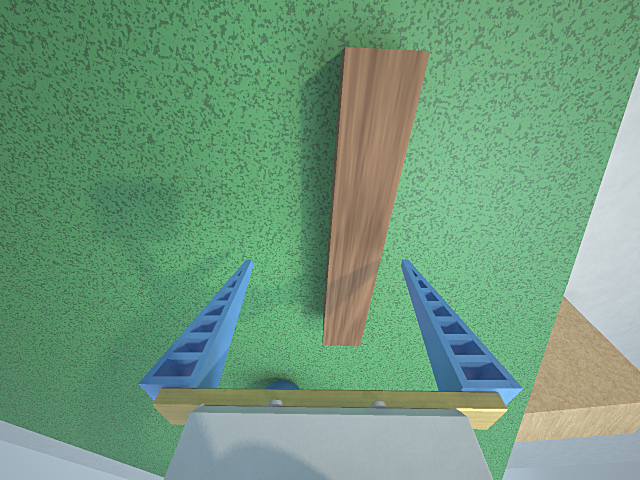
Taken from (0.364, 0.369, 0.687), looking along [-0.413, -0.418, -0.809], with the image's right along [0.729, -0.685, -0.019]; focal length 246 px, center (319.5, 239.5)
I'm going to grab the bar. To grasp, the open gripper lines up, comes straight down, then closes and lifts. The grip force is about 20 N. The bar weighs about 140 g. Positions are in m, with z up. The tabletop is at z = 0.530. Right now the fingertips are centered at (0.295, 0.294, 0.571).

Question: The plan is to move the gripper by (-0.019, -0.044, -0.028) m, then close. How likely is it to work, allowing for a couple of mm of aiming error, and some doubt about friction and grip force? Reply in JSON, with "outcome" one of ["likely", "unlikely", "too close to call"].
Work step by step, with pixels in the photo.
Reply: Open fingertips: (289, 281) and (402, 281)
Their height above the table: 0.013 m
Way in: clear.
The fingers overlap it by 0.017 m from their tips.
Width at the pads: 0.034 m
Once gripped, the pads press on it head-on.
Weight: about 140 g
Center of mass: (353, 241), 0.042 m horizontally from the middle of where it's gripped
The pads can hold that.
Answer: {"outcome": "likely"}
